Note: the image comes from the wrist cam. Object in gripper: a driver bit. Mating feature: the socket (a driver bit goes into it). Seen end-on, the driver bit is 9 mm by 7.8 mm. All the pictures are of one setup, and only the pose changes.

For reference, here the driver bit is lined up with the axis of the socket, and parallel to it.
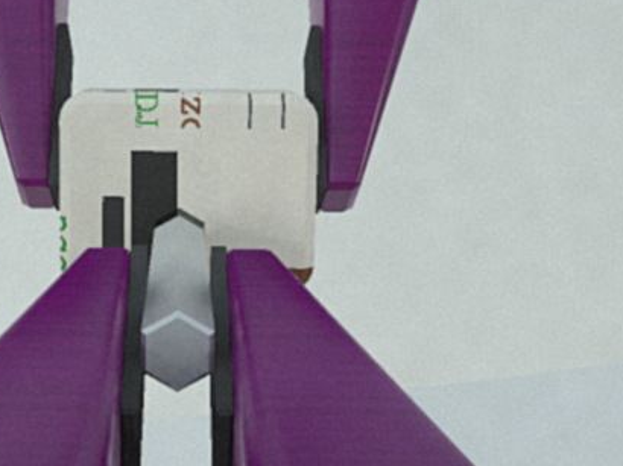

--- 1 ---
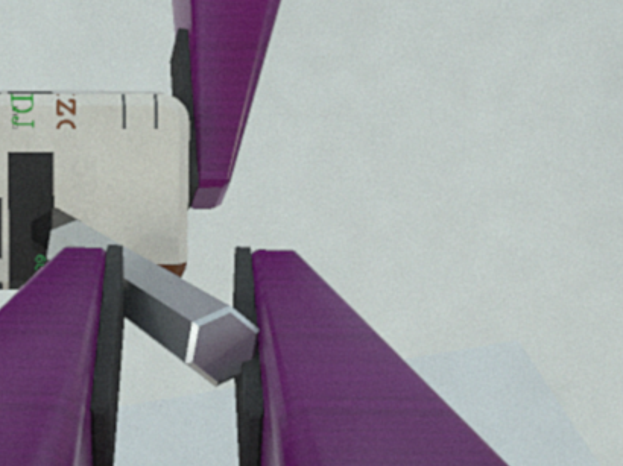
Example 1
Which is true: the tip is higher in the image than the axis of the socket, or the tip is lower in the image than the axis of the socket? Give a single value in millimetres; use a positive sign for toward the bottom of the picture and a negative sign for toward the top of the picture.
0.0

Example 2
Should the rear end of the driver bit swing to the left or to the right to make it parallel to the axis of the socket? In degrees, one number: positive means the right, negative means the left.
-11

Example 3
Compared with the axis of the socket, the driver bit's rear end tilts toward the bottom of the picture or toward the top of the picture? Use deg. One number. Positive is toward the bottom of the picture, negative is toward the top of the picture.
0

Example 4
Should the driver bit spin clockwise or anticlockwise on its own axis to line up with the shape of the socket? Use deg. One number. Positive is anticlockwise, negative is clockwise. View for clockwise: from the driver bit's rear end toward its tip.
10

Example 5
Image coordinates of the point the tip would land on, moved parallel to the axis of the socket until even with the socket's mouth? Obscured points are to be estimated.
(68, 234)

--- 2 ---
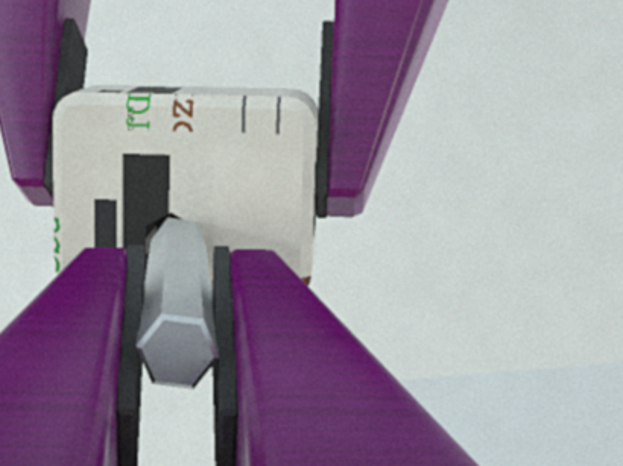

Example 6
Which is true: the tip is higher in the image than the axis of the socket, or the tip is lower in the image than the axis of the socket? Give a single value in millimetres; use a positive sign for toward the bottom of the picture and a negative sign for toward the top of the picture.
-0.1

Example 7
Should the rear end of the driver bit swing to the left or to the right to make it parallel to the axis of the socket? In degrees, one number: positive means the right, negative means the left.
-8

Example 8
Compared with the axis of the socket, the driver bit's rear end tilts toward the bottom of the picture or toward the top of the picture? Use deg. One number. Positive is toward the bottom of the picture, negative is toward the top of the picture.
-3

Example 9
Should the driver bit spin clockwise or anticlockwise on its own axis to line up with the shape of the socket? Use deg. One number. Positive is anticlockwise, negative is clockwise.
-23

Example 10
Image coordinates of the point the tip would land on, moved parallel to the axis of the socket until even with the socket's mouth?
(180, 240)

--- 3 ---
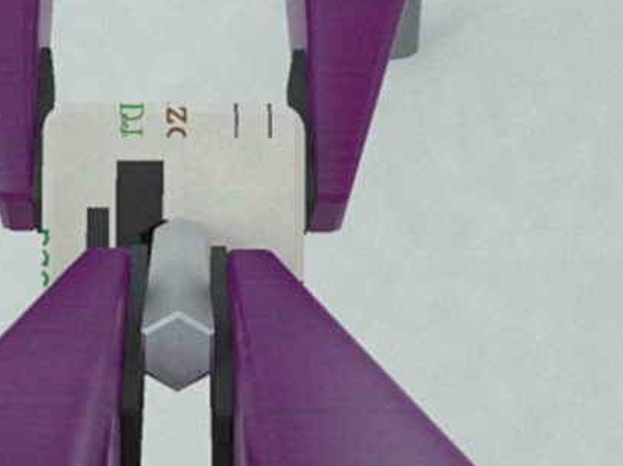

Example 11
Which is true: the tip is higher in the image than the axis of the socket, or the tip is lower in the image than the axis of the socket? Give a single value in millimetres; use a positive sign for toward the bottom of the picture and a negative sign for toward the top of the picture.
-1.0

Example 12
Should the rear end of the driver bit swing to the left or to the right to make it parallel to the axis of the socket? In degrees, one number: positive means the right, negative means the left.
2

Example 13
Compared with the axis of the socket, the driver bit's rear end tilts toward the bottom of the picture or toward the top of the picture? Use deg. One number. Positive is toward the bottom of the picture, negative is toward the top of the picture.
9

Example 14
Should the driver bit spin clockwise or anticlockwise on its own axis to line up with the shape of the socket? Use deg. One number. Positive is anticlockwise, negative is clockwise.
0

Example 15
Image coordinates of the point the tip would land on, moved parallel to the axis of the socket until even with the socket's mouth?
(178, 242)

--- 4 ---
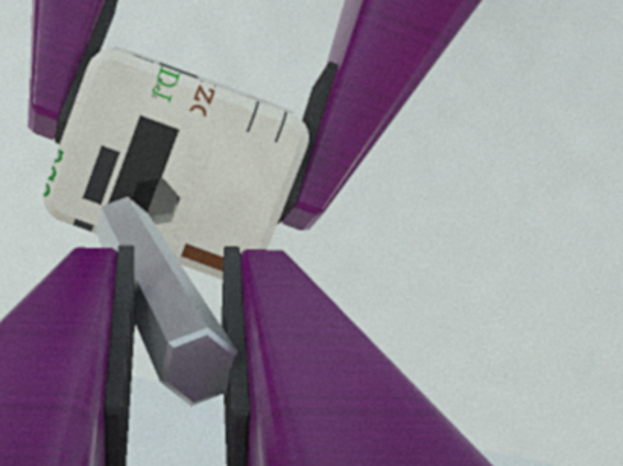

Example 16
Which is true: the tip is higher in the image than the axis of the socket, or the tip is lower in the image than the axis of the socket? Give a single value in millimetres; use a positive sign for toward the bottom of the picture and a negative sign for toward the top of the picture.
-1.2

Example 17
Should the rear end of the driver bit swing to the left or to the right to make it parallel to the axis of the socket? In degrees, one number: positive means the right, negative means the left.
-10

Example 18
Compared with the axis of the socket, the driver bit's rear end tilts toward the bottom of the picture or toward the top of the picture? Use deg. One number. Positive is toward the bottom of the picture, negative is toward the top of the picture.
3

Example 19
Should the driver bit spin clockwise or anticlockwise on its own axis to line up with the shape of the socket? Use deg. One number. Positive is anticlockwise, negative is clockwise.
-9

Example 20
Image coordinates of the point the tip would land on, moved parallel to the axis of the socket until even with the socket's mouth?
(130, 195)

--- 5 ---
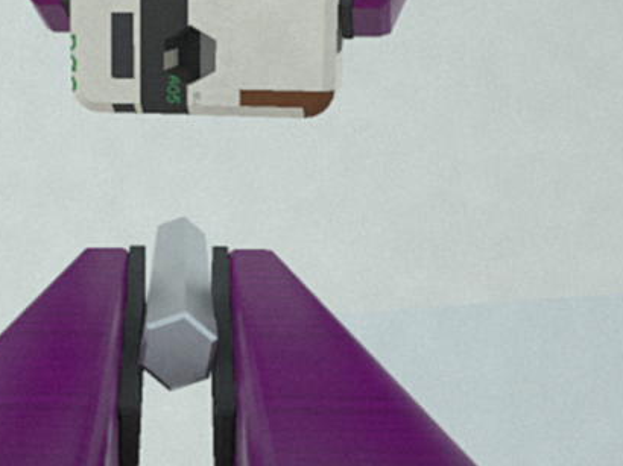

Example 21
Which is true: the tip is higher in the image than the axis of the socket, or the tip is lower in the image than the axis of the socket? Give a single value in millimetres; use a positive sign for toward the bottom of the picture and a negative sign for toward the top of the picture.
30.4

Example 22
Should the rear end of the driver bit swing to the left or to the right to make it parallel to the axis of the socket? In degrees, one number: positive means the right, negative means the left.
-11

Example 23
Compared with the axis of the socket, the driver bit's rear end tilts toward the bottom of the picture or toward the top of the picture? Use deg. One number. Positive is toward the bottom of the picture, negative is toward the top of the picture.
-3

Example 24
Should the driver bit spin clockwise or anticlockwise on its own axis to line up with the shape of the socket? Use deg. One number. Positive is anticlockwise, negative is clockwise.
10

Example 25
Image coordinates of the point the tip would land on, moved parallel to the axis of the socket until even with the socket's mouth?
(180, 241)

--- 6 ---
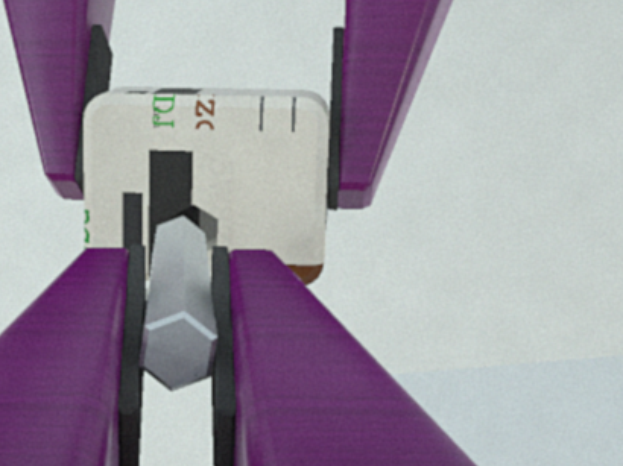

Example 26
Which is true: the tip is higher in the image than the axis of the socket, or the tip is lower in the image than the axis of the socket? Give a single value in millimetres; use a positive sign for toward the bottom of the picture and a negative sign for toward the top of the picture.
-1.7

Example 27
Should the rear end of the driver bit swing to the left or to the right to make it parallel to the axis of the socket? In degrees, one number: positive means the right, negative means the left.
-8

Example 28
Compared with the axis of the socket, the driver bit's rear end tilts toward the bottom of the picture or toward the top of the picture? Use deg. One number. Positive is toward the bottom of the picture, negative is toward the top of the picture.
-2

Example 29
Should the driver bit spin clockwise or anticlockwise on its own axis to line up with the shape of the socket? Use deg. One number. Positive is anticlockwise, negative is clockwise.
9

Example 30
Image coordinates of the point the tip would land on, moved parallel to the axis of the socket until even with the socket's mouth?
(193, 222)

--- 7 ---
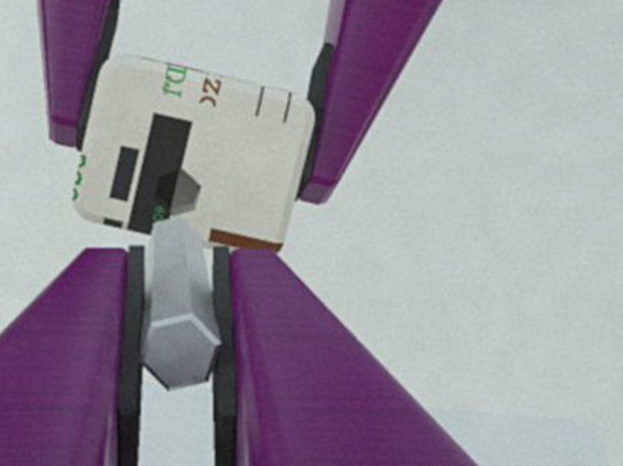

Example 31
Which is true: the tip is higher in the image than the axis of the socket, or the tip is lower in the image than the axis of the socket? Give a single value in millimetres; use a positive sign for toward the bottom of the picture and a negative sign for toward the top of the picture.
2.5

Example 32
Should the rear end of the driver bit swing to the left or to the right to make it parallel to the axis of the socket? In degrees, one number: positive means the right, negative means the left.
-1

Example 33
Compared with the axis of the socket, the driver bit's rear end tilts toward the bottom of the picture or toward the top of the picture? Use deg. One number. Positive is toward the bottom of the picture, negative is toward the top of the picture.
0

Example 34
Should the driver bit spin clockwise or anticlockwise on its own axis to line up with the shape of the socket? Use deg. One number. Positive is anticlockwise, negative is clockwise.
4

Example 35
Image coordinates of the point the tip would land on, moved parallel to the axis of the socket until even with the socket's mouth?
(175, 205)
